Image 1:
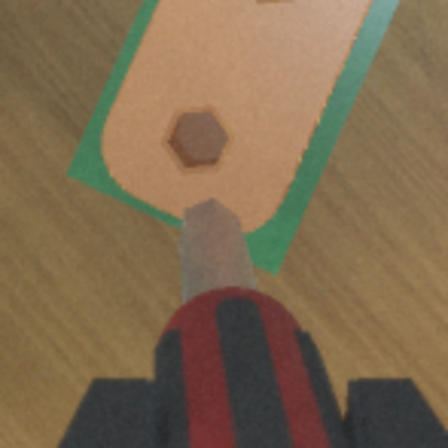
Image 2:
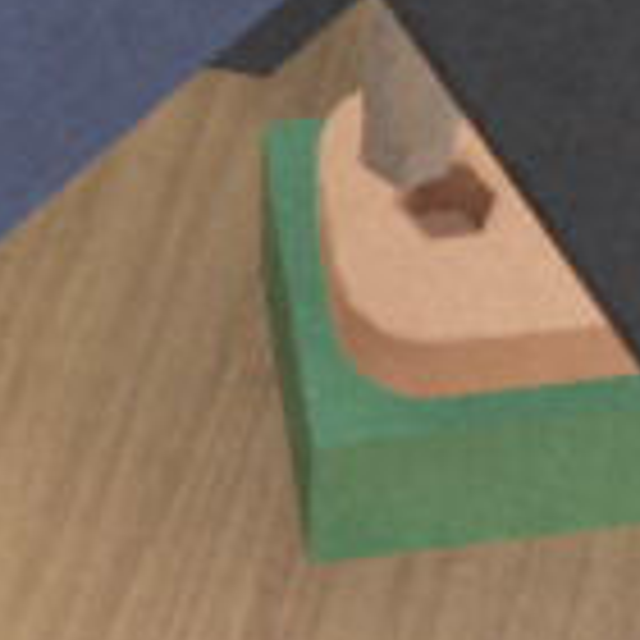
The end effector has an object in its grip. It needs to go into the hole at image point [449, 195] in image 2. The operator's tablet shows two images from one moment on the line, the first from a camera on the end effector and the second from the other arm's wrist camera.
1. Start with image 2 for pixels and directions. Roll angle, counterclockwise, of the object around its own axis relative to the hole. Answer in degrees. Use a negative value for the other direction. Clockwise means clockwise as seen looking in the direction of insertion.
16
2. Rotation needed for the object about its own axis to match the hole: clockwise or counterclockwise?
Clockwise
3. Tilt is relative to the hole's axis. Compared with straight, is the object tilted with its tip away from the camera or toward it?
It's tilted with its tip away from the camera.
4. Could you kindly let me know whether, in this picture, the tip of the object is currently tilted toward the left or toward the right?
The tip is tilted toward the left.
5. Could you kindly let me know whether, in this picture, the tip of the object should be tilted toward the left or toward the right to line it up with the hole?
The tip should be tilted toward the right.
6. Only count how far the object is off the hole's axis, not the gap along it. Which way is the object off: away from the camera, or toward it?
toward
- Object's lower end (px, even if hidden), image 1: (209, 228)
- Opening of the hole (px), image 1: (197, 140)
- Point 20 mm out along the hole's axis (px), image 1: (180, 155)
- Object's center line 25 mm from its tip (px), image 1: (217, 274)
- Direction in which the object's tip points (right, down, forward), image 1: [0.00, -0.03, 1.00]
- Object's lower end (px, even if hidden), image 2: (404, 146)
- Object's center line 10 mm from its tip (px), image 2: (414, 100)
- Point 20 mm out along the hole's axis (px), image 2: (465, 79)
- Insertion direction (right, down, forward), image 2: [0.04, 0.50, 0.86]
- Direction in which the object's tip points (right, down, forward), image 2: [0.02, 0.36, 0.93]
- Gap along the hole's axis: 23 mm
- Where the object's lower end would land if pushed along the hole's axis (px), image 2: (391, 276)
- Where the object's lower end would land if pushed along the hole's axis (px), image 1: (226, 204)
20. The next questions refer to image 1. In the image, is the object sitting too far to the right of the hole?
Yes
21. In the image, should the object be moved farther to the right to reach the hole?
No
